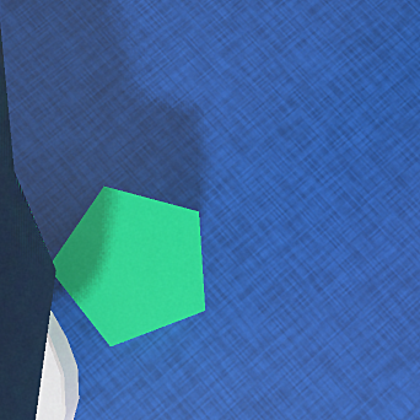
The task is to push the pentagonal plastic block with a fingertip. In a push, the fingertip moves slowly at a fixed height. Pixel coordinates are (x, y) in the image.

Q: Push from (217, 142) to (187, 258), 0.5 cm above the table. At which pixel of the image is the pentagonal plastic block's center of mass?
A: (133, 273)

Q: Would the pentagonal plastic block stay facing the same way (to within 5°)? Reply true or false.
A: false
